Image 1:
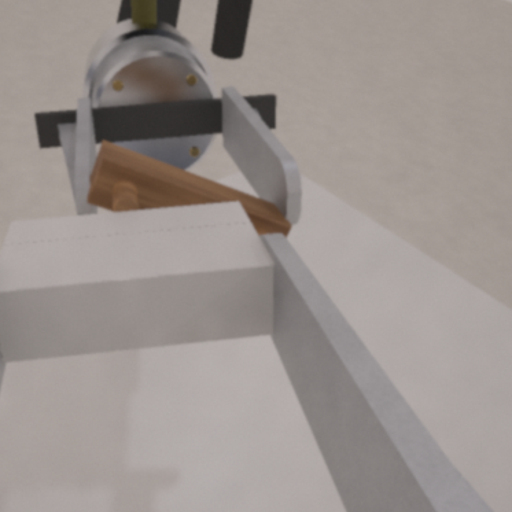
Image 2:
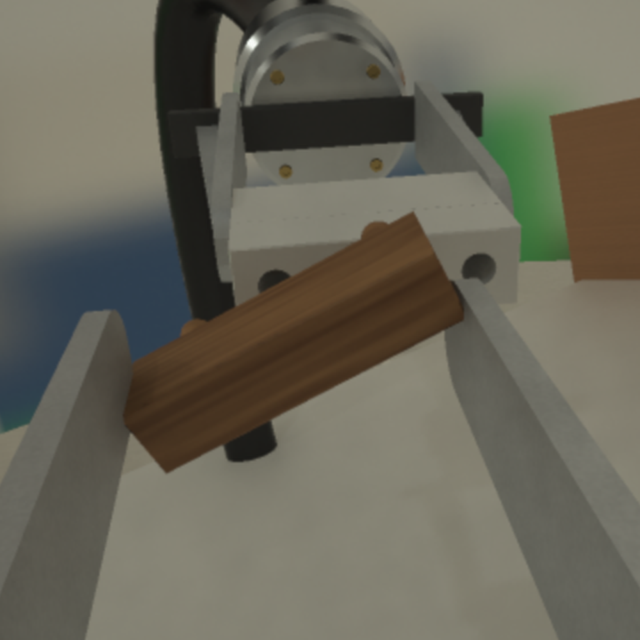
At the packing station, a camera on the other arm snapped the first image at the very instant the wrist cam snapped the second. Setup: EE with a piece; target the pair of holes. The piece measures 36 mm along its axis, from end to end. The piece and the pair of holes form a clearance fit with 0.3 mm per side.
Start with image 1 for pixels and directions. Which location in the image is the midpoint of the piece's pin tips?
(199, 234)

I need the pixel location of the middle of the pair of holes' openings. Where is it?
(129, 241)

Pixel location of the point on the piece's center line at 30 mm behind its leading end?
(186, 198)

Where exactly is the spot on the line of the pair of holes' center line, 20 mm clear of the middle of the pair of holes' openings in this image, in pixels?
(127, 215)

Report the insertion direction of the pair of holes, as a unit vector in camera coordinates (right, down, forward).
[0.11, 0.46, -0.88]

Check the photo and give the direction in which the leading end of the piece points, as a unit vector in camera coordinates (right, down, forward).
[0.11, 0.46, -0.88]

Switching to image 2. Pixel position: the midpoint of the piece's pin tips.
(286, 285)

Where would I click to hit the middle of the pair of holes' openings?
(378, 278)

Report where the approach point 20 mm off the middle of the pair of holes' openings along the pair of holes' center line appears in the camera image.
(392, 319)

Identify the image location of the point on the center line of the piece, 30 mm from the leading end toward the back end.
(291, 353)

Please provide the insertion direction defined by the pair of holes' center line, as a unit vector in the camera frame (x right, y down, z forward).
[-0.12, -0.48, 0.87]

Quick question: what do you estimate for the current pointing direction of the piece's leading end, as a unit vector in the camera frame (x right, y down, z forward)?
[-0.12, -0.48, 0.87]

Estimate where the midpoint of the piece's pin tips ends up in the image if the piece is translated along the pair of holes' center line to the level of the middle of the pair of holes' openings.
(286, 285)

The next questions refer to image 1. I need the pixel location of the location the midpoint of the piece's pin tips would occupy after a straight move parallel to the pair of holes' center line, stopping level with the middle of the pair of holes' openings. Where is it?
(199, 234)

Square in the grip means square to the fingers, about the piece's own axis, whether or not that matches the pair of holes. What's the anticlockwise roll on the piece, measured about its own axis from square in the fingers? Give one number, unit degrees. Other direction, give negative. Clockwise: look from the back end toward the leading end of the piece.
25

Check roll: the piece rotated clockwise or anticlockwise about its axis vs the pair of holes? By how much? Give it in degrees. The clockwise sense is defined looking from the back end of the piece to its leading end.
anticlockwise, 25 deg

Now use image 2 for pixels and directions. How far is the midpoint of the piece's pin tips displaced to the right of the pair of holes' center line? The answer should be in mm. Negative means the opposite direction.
-19
